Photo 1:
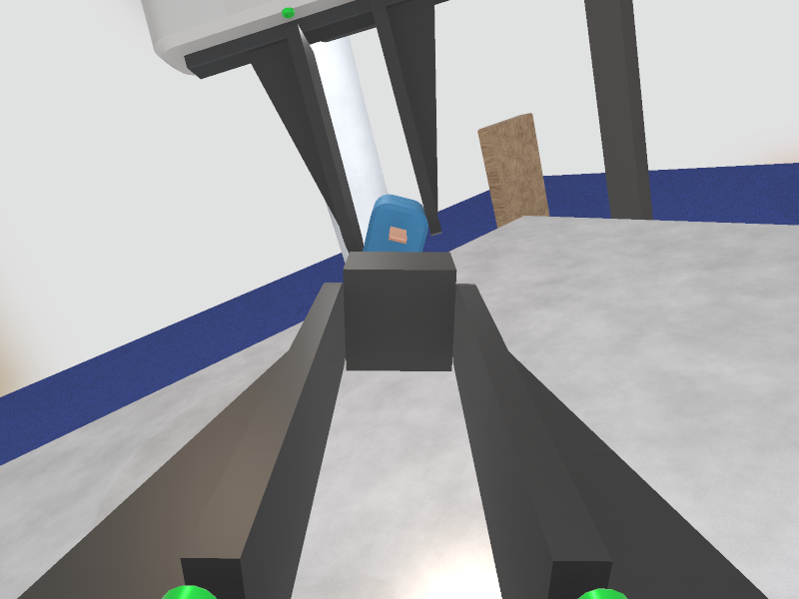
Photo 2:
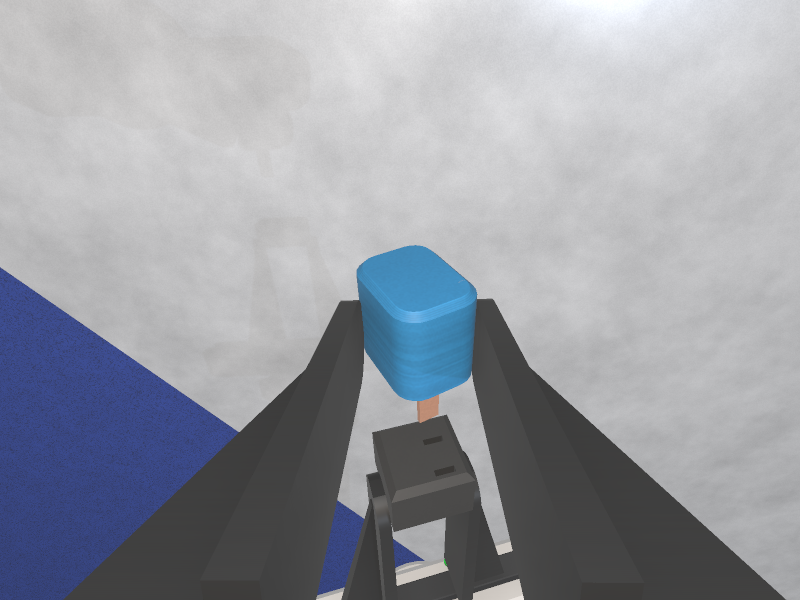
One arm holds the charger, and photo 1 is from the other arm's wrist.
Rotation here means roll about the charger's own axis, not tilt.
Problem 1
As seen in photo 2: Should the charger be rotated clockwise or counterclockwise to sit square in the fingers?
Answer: Clockwise

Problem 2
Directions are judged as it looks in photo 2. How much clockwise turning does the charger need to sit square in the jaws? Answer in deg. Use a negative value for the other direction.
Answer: 29.5

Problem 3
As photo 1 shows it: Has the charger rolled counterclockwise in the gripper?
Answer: No
